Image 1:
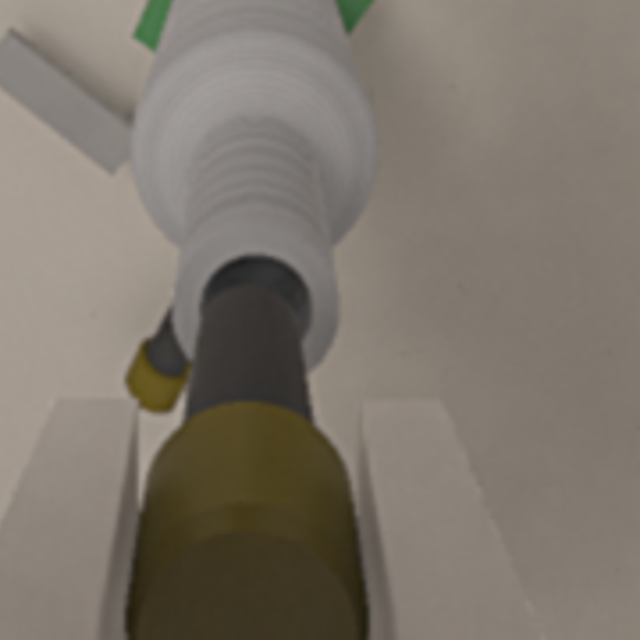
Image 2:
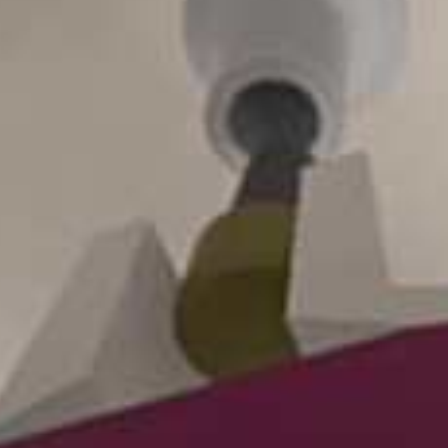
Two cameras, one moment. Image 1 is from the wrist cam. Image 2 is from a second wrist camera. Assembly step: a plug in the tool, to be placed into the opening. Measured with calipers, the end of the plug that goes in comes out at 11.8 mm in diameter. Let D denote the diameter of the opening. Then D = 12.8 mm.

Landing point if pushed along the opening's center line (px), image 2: (290, 145)
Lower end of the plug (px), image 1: (248, 335)
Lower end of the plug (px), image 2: (284, 181)
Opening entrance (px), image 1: (256, 309)
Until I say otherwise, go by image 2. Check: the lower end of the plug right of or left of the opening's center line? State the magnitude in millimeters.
Right, 2.8 mm
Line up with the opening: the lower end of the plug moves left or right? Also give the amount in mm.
Left, 2.8 mm
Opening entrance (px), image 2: (273, 122)
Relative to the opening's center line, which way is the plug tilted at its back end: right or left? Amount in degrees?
0°
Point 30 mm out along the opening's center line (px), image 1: (258, 577)
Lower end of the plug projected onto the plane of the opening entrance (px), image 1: (249, 274)
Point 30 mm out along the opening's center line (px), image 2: (244, 252)
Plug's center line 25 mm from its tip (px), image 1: (247, 588)
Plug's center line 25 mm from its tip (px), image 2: (261, 311)
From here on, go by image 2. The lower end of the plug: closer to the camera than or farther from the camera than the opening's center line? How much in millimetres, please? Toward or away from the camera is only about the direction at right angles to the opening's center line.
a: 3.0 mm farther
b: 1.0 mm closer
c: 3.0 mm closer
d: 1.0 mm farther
a
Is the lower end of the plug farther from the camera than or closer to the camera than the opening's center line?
Farther
